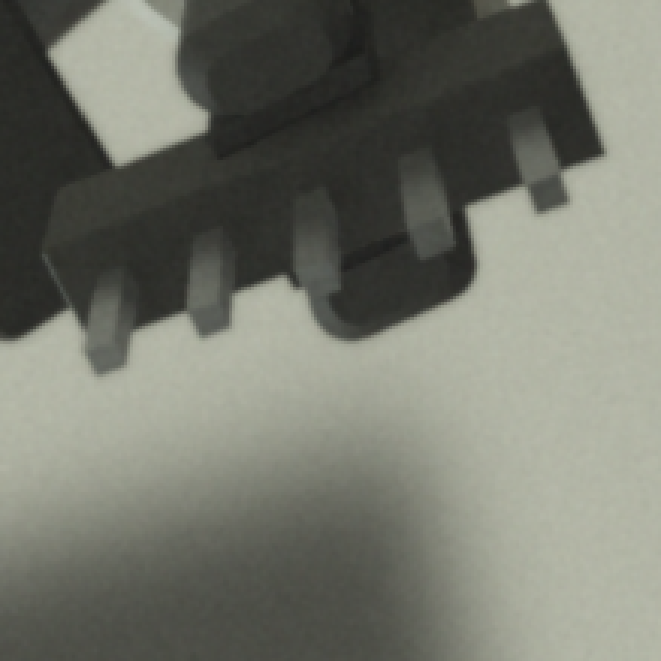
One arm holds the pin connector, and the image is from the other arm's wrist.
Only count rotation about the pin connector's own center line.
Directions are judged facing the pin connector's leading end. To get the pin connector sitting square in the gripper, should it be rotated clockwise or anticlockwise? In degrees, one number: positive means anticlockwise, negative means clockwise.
5
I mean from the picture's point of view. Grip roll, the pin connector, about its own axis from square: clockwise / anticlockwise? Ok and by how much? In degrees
Clockwise, 5 deg
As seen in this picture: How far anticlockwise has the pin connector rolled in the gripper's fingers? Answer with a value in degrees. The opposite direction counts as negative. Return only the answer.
-5
